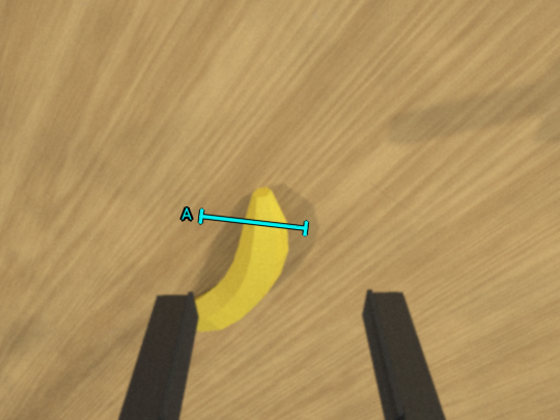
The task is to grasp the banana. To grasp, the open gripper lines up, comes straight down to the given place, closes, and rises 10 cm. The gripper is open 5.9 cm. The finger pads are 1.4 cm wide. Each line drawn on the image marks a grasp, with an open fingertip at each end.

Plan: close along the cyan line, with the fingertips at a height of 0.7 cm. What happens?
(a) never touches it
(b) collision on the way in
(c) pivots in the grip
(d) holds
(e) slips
d
